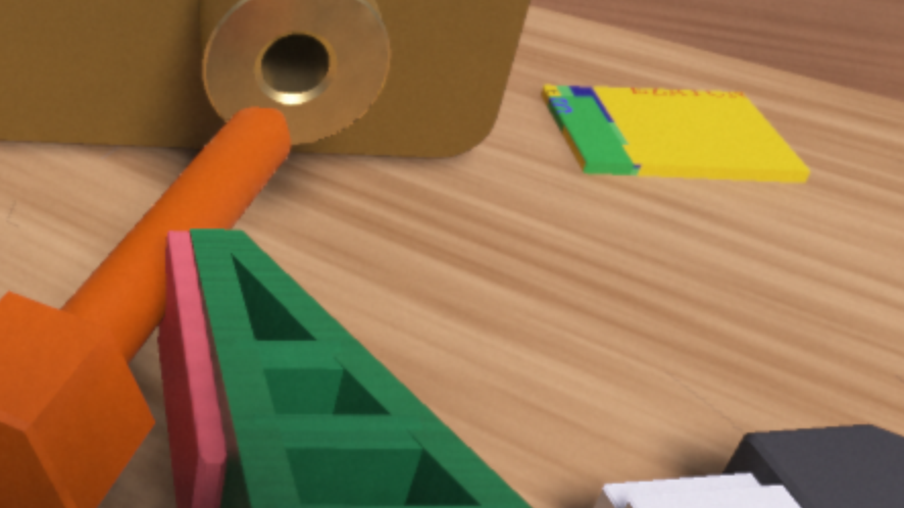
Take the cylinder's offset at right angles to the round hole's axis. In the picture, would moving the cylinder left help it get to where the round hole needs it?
No
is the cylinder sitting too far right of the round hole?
no
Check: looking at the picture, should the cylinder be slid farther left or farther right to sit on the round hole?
Farther right
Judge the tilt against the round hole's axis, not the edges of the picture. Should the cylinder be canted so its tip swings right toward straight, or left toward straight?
Left
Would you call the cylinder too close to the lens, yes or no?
No
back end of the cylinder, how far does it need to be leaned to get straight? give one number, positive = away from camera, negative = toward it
+9°
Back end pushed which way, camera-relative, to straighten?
Away from the camera.
